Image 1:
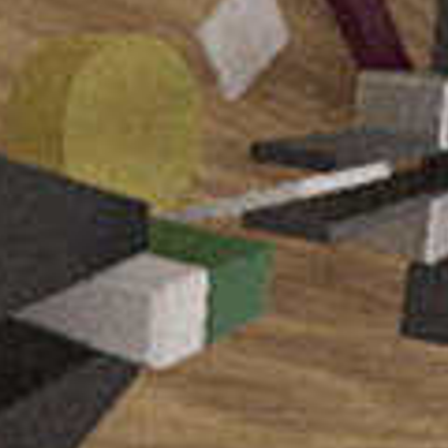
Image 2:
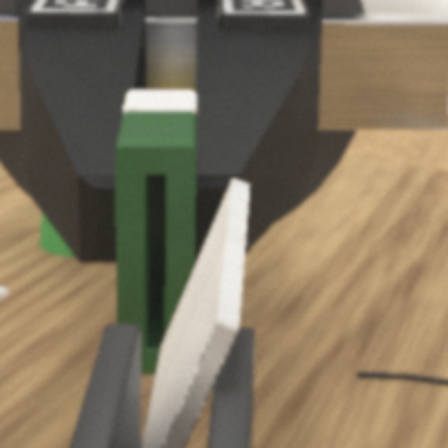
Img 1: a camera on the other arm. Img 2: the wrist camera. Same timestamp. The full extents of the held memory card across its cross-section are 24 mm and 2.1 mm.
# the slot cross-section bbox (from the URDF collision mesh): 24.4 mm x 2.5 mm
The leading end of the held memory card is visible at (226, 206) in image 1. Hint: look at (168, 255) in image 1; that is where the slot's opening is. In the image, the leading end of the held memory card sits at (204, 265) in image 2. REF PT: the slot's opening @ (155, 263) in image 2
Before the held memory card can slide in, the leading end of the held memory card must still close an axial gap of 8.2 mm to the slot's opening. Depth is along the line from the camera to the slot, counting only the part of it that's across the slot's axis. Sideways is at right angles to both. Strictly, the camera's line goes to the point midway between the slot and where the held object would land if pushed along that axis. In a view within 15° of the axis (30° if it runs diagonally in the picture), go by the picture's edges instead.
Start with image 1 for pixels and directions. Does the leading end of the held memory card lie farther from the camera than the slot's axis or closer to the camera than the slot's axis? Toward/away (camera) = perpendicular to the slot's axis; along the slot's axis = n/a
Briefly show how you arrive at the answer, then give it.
Image 1: leading end at (226, 206), slot at (168, 255)
Image 2: leading end at (204, 265), slot at (155, 263)
Let g be the gap along the axis, d the offset away from image 1's camera, and s the offset downward in image 1
s ≈ -3.9 mm
In image 1 it looks 10.0 mm out along the axis: 0.62 g - 0.79 d - 0.02 s = 10.0
In image 2 it looks -0.1 mm out along the axis: 0.45 g + 0.82 d - 0.34 s = -0.1
Solving: g = 8.1 mm, d = -6.2 mm
Final answer: Closer

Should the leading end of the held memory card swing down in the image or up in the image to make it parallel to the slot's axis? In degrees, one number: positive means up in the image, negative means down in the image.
-3

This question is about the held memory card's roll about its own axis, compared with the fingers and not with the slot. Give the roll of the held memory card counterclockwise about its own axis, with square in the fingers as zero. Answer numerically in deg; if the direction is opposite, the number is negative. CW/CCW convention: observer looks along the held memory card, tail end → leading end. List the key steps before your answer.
Across its leading end, its midline runs from (225, 199) to (228, 213)
Square in the fingers, that would run from (227, 199) to (226, 213)
So it's rolled about 21° clockwise
Final answer: -21

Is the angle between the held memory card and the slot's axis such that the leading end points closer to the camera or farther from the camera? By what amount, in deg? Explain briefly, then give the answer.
Leading end at (226, 206)
30 mm back along its center line: (318, 186)
If it were straight, that would be at (322, 173)
The difference has a component of 8.5 px farther from the camera
At about 5.32 px/mm, that's 8.5 / 5.32 = 1.6 mm
Its tail end leans asin(1.6 / 30) = 3° that way, so its leading end points closer to the camera
Final answer: Closer, 3 deg

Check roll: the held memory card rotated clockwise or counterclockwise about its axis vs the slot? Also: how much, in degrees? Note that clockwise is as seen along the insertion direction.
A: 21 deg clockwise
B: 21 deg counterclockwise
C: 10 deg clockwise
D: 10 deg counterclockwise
A

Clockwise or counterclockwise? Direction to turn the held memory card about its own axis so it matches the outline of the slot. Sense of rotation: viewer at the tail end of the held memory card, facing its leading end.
Counterclockwise
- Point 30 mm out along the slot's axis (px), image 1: (276, 215)
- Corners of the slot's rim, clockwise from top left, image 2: (145, 175), (165, 175), (164, 348), (146, 348)
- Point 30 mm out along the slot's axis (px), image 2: (144, 399)
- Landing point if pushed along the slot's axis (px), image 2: (204, 236)
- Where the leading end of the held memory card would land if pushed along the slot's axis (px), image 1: (194, 217)
